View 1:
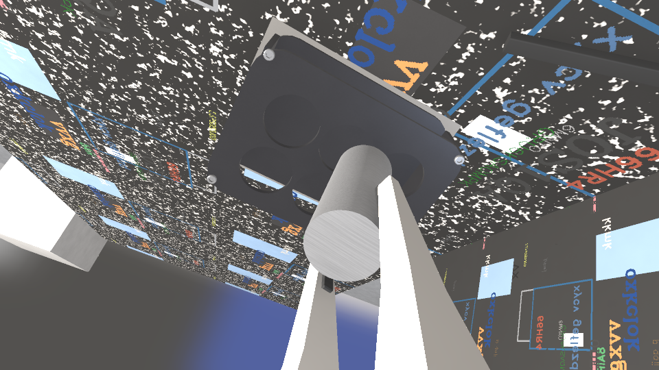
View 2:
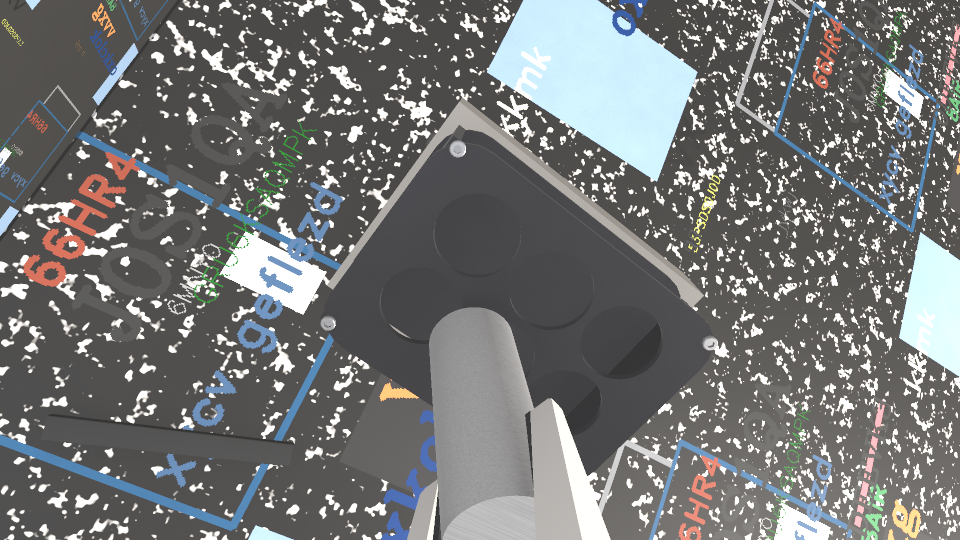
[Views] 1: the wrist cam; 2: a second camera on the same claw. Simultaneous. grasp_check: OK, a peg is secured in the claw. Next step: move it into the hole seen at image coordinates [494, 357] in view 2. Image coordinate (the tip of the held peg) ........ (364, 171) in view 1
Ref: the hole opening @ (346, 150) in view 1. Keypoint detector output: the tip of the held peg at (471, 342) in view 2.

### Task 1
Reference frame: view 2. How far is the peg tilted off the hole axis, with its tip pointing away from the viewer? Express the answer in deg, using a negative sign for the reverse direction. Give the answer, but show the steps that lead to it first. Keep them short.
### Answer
Tip at (471, 342)
50 mm back along its center line: (490, 455)
If it were straight, that would be at (464, 433)
The difference has a component of 24.1 px away from the viewer
At about 3.18 px/mm, that's 24.1 / 3.18 = 7.6 mm
Its rear end leans asin(7.6 / 50) = 9° that way, so its tip points toward the viewer
So: -9

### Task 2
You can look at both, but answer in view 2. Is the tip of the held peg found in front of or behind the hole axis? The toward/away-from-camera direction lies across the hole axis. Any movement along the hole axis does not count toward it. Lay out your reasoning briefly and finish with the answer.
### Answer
View 2: tip at (471, 342), hole at (494, 357)
View 1: tip at (364, 171), hole at (346, 150)
Let g be the gap along the axis, d the offset away from view 2's camera, and s the offset to the right in view 2
s ≈ -8.1 mm
In view 2 it looks -4.9 mm out along the axis: 0.48 g + 0.87 d + 0.04 s = -4.9
In view 1 it looks 11.2 mm out along the axis: 0.43 g - 0.9 d + 0.05 s = 11.2
Solving: g = 7.4 mm, d = -9.4 mm
So: In front

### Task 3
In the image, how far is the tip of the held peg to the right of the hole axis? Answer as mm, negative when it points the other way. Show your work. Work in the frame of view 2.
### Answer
Tip at (471, 342), hole at (494, 357)
Gap along the axis ≈ 7.4 mm
Pushed straight in, it lands at (472, 333)
Its miss has a component of 22.8 px to the left
Scale that way ≈ 2.8 px/mm
Offset = 22.8 / 2.8 = 8.1 mm
So: -8.1

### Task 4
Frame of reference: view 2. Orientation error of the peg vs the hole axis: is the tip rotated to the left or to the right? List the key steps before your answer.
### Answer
Tip at (471, 342)
50 mm back along its center line: (490, 455)
If it were straight, that would be at (464, 433)
The difference has a component of 26.9 px to the right
At about 3.83 px/mm, that's 26.9 / 3.83 = 7.0 mm
Its rear end leans asin(7.0 / 50) = 8° that way, so its tip points to the left
So: Left
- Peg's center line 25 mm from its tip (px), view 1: (358, 190)
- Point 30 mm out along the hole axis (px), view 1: (347, 179)
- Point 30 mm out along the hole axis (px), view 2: (494, 404)
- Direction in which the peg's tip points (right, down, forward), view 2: [-0.12, -0.48, 0.87]
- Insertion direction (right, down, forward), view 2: [0.02, -0.34, 0.94]
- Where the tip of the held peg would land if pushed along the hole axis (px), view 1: (363, 164)
